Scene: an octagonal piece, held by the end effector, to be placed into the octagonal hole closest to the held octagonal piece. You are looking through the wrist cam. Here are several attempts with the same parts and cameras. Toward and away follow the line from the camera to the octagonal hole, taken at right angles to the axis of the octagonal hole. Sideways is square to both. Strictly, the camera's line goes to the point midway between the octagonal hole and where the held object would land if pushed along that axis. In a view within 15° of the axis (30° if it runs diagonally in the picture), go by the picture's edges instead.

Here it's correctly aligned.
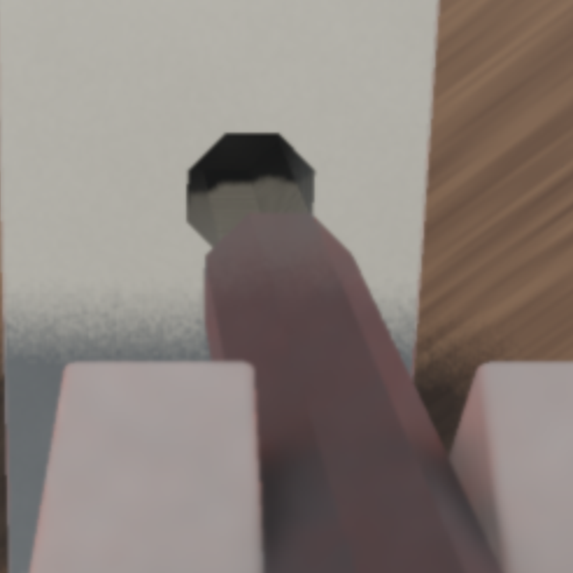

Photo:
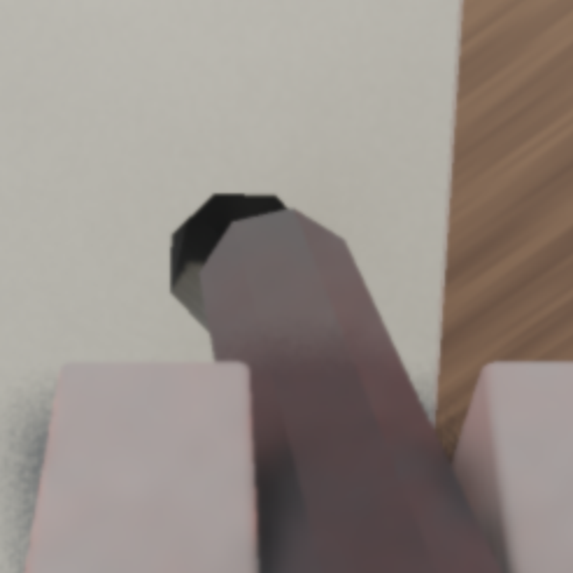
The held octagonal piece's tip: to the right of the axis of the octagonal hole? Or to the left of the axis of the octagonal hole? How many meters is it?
right, 0.0029 m
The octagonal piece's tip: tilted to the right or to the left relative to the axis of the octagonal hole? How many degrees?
left, 5°
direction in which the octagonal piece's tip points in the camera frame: [0.00, -0.37, 0.93]

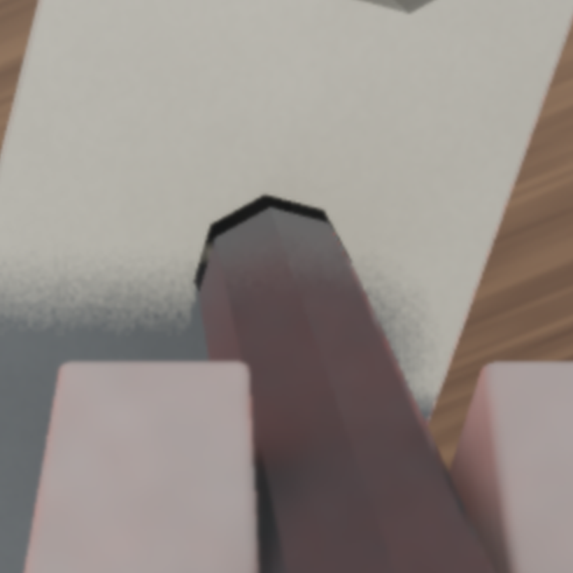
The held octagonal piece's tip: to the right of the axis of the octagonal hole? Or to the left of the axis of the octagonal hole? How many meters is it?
right, 0.0001 m
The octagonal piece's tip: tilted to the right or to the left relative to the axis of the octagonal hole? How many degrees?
0°
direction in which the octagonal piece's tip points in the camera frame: [0.00, -0.37, 0.93]

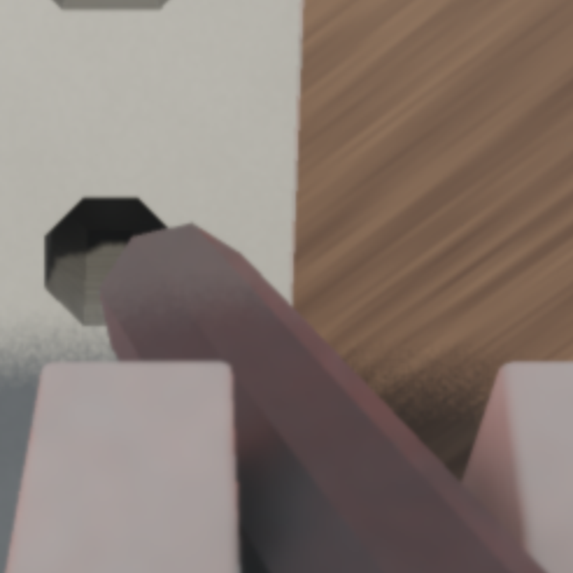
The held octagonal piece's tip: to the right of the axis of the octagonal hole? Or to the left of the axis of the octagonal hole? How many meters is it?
right, 0.0052 m
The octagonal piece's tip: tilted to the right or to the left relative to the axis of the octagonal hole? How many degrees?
left, 9°
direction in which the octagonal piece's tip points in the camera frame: [-0.16, -0.34, 0.92]

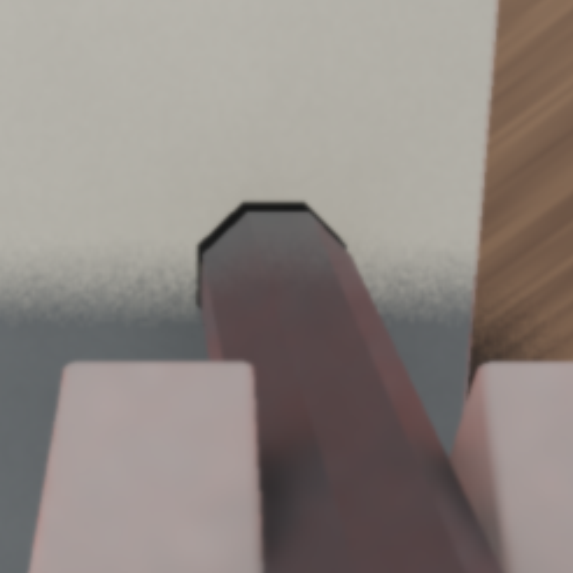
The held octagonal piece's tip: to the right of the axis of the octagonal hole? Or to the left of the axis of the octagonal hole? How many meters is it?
right, 0.0001 m
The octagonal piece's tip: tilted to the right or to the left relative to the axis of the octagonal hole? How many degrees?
0°
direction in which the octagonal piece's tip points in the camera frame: [0.00, -0.37, 0.93]

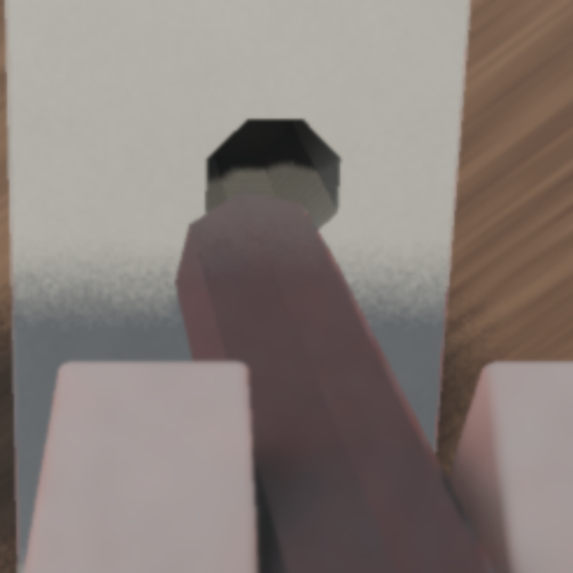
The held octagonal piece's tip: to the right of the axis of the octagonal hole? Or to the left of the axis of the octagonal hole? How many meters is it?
left, 0.0039 m
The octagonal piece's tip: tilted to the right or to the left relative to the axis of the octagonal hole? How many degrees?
left, 1°
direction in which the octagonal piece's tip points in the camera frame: [-0.04, -0.40, 0.91]

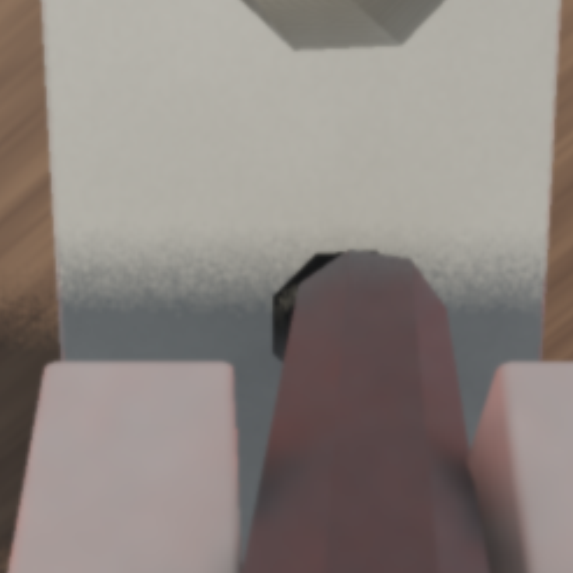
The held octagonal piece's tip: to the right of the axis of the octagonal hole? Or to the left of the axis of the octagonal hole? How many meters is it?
right, 0.0014 m
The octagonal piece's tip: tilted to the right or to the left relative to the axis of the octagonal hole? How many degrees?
right, 7°
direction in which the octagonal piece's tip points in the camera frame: [0.14, -0.30, 0.94]

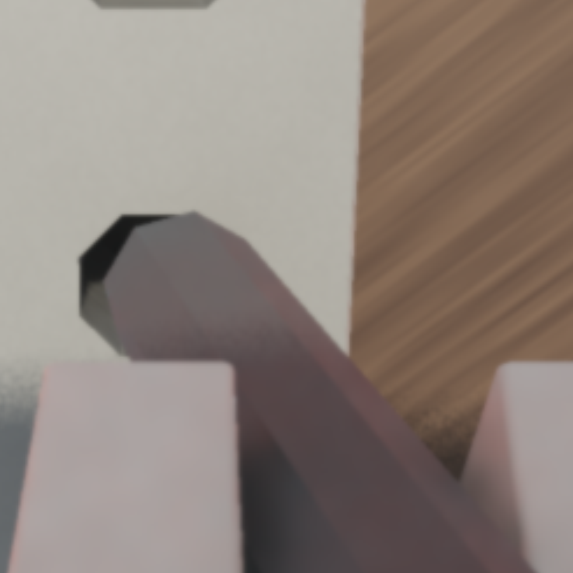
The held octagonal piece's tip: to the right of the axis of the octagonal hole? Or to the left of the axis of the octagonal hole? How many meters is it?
right, 0.0022 m
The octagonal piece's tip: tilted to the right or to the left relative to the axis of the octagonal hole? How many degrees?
left, 9°
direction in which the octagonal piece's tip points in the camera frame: [-0.15, -0.37, 0.92]
